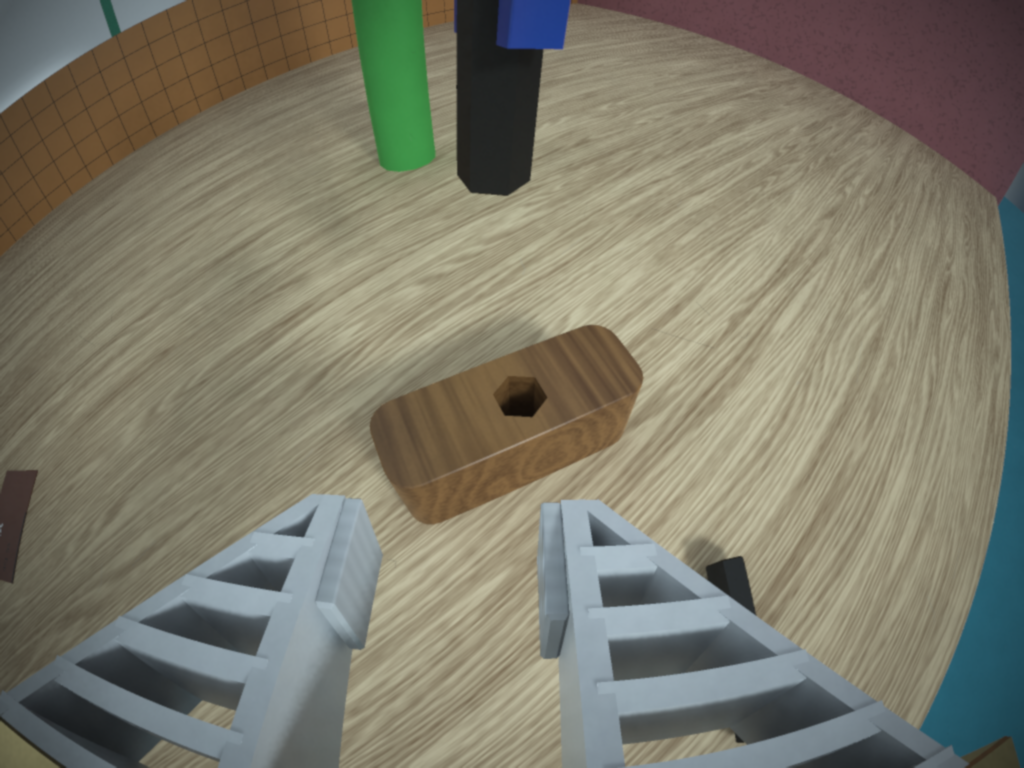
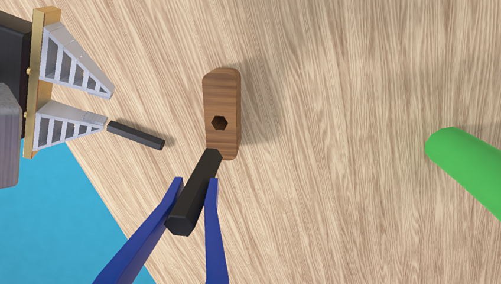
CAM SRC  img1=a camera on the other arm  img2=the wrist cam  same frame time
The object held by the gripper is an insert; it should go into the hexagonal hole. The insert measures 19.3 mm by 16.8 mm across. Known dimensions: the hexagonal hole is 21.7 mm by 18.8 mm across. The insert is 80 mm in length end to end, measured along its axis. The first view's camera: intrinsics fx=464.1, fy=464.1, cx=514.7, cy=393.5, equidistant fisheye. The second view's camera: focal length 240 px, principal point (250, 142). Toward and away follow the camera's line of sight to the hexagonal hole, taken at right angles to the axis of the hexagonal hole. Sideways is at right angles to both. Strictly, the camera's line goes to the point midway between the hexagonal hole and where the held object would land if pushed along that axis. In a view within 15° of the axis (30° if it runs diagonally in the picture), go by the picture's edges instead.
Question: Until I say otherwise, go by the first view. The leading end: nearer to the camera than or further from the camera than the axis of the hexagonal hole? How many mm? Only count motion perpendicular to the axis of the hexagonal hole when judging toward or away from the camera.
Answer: 10 mm further

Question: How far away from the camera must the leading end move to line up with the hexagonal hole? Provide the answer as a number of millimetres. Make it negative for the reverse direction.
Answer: -10

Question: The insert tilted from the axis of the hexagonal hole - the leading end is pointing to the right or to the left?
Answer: Left
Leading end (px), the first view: (493, 179)
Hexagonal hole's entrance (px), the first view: (520, 395)
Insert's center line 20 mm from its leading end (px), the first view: (496, 111)
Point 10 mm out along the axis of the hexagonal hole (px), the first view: (520, 381)
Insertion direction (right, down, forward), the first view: [0.01, 0.55, 0.84]
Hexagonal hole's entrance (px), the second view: (219, 123)
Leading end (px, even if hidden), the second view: (212, 156)
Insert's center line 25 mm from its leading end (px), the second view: (204, 172)
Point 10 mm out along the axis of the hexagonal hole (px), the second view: (217, 125)
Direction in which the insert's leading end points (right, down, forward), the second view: [0.11, -0.47, 0.88]
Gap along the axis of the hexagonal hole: 90 mm
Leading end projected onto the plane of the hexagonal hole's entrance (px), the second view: (228, 121)
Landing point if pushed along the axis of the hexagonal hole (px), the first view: (503, 376)
